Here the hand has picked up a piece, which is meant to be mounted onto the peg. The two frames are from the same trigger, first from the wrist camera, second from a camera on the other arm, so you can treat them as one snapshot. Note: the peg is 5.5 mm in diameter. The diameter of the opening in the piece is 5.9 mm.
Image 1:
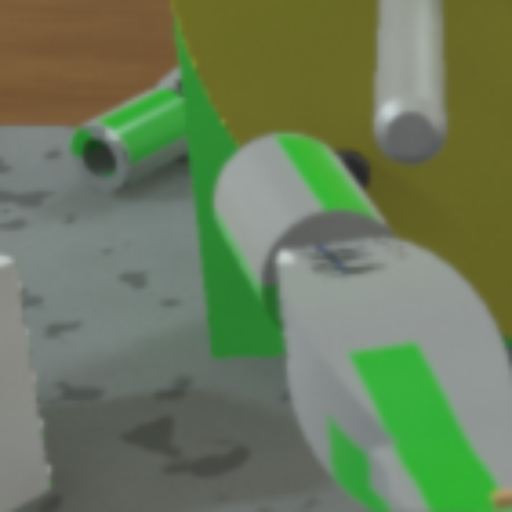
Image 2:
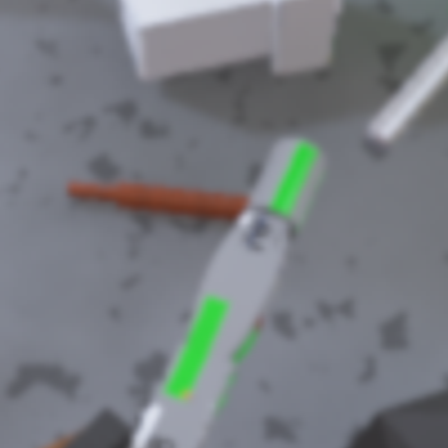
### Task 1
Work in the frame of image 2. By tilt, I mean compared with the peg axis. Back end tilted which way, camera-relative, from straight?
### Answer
Toward the camera.
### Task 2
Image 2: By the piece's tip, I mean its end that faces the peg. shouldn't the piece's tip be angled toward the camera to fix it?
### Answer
yes
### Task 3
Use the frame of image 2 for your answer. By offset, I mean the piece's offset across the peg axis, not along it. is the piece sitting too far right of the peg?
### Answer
no
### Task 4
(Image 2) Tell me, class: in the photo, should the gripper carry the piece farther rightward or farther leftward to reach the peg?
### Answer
It should carry it farther rightward.
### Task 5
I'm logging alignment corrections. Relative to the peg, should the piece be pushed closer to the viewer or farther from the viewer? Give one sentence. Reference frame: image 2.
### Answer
It should be pushed closer to the viewer.
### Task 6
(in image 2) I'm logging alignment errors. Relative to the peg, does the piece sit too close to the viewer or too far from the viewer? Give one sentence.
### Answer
It sits too far from the viewer.
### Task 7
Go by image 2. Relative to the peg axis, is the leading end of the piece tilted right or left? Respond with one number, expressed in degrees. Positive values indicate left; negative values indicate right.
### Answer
14.2
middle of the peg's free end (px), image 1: x=410, y=134
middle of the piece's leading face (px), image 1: x=282, y=198
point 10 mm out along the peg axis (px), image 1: x=410, y=183
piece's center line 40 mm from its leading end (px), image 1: x=433, y=432
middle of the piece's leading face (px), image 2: x=301, y=156
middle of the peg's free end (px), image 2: x=373, y=143
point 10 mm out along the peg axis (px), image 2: x=341, y=180
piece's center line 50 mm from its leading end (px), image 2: x=197, y=381
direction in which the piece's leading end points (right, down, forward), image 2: [0.40, -0.80, 0.45]
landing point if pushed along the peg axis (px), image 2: x=330, y=123
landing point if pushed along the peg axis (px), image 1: x=288, y=152
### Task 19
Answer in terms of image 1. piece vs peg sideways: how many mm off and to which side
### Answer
9.1 mm, left
